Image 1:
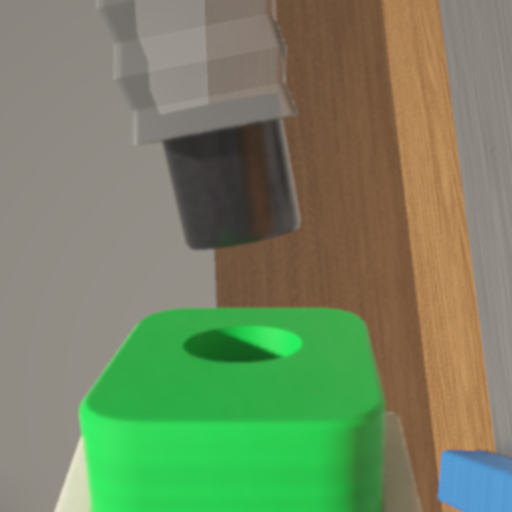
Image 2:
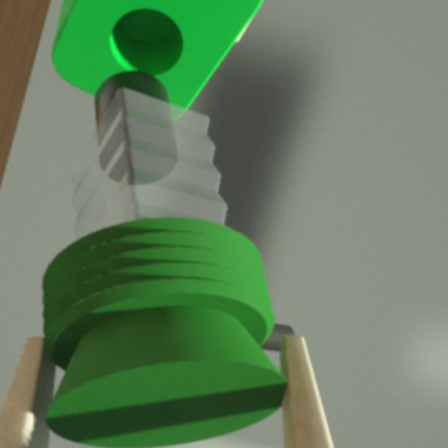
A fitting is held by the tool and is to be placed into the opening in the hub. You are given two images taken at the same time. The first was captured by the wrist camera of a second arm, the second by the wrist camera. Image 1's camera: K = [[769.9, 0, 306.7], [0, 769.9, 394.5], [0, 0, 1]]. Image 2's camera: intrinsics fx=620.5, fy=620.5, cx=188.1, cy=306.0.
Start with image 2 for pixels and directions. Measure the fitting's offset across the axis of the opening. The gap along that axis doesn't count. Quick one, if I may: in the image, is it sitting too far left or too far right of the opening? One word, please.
left

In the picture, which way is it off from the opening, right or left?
left

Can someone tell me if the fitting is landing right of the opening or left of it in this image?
It's landing left of it.

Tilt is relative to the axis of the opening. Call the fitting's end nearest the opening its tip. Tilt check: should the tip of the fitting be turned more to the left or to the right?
right

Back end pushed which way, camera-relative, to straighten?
Toward the camera.

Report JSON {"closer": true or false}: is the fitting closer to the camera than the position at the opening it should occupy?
{"closer": false}
